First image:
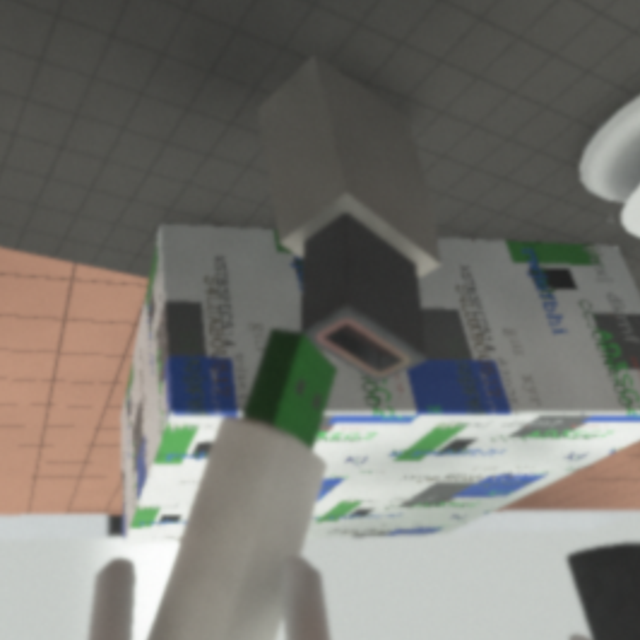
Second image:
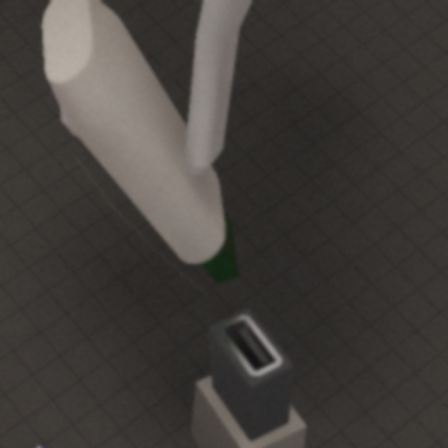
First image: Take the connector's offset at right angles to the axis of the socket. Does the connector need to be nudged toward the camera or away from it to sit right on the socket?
Away from it

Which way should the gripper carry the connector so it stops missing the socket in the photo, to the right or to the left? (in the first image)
It should carry it to the right.

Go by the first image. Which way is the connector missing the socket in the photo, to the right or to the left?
It's missing it to the left.

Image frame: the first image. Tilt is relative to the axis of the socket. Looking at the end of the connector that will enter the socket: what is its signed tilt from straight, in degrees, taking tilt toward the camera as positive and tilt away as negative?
19°

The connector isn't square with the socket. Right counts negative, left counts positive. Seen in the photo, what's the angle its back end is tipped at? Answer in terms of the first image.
16°
